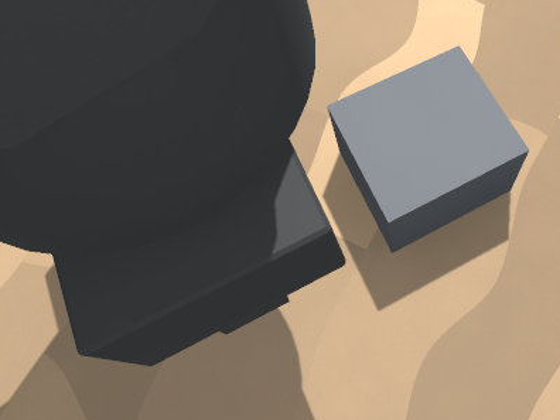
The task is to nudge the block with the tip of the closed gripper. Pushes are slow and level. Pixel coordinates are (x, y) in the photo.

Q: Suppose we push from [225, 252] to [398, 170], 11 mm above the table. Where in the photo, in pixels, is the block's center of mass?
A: [425, 151]

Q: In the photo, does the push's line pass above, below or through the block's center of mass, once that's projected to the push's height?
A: Through it

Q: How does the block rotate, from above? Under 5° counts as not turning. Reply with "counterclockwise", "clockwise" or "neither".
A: neither
